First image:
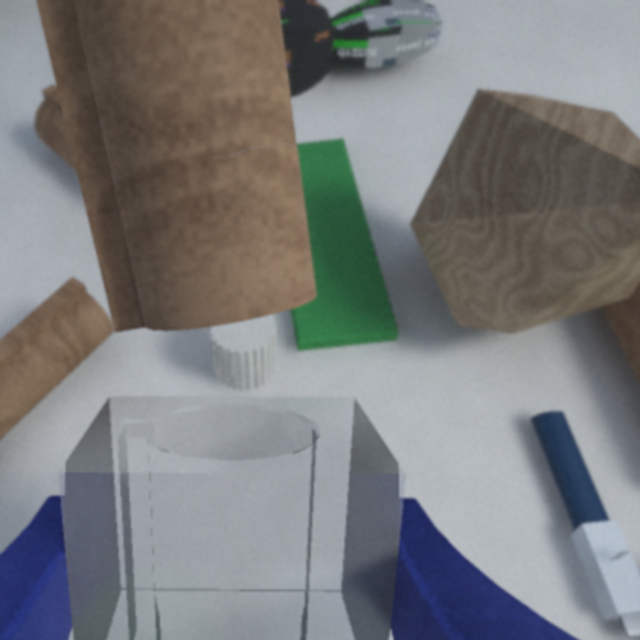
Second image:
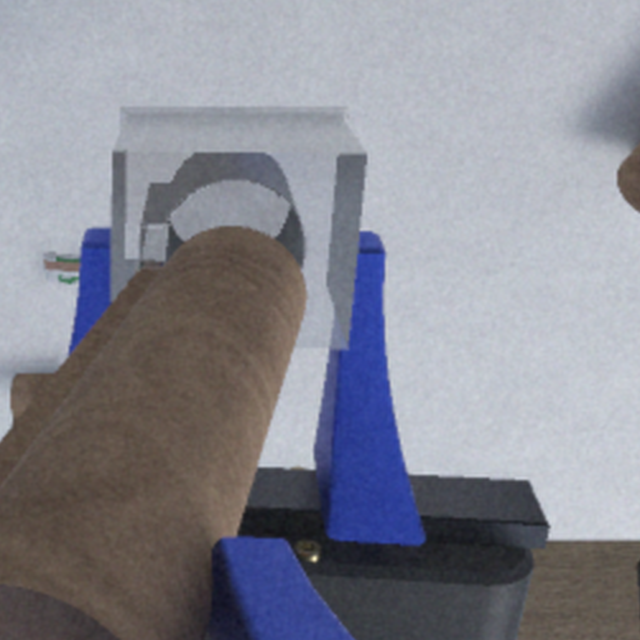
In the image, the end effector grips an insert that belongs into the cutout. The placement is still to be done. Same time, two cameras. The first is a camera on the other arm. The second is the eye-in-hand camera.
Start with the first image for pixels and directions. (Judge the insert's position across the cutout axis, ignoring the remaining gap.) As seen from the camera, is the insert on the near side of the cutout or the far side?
near

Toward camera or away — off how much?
2.1 mm toward the camera.

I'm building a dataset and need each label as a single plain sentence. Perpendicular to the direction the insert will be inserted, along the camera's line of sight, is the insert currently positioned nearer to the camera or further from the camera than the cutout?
It is positioned nearer to the camera.

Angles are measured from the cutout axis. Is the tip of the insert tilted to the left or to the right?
The tip is tilted to the right.

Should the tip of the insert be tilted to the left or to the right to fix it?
The tip should be tilted to the left.

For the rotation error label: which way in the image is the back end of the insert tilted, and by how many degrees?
Left, 10.2°
